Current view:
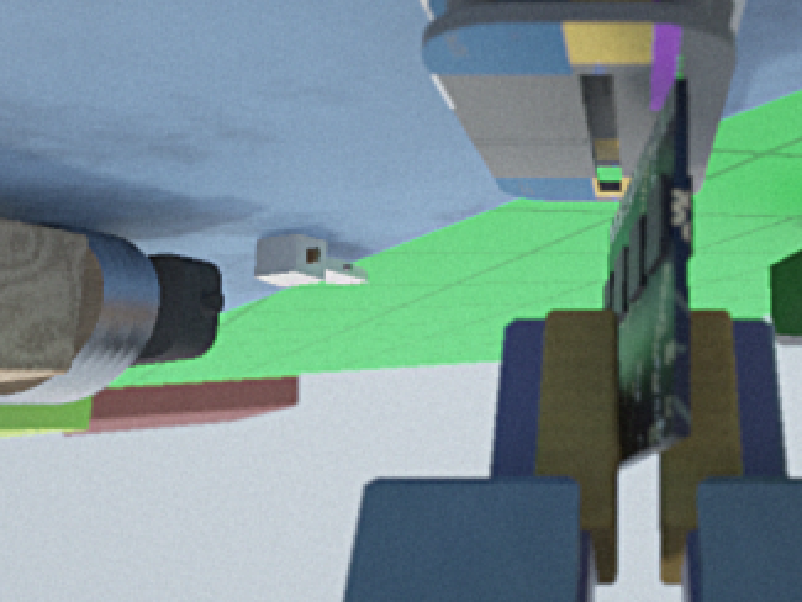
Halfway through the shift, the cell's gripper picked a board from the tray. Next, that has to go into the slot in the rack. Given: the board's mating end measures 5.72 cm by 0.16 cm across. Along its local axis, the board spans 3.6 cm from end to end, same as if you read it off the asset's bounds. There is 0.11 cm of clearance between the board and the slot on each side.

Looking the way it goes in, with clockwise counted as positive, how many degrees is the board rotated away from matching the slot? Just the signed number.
+8.6

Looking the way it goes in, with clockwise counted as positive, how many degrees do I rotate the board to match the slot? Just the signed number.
-8.6

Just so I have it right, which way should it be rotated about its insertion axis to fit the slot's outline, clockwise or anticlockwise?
Anticlockwise

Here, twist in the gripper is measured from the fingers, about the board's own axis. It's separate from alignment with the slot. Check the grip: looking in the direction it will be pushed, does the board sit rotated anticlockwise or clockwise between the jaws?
It sits rotated clockwise between the jaws.

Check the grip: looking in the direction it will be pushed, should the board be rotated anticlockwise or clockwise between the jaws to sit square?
It should be rotated anticlockwise between the jaws.

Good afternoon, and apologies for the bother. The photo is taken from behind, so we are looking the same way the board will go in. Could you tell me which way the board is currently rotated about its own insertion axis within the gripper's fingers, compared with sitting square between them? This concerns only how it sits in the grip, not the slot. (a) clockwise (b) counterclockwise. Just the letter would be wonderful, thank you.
a

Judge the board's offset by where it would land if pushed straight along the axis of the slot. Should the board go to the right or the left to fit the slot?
It should go to the left.

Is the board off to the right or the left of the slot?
It's off to the right.

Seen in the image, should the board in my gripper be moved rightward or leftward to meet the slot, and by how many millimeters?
Leftward, 4.9 mm

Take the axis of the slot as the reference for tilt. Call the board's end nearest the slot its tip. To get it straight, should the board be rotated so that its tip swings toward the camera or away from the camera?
Toward the camera

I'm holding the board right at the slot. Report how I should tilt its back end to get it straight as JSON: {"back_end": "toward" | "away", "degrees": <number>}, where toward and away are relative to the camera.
{"back_end": "away", "degrees": 6.3}
